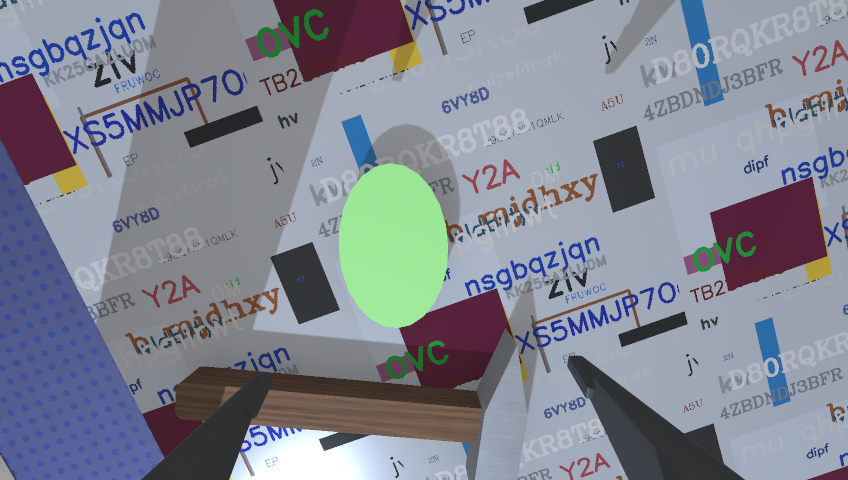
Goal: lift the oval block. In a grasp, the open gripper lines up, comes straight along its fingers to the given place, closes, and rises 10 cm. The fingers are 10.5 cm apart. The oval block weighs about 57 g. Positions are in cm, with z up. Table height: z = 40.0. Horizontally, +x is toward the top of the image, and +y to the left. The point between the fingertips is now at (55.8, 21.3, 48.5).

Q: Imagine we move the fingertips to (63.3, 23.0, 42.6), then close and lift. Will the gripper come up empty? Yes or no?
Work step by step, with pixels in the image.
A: Open fingertips: (276, 171) and (490, 162)
Their height above the table: 2.6 cm
Way in: clear.
Between the pads: nothing. They close 1.1 cm short of it.
Answer: Yes
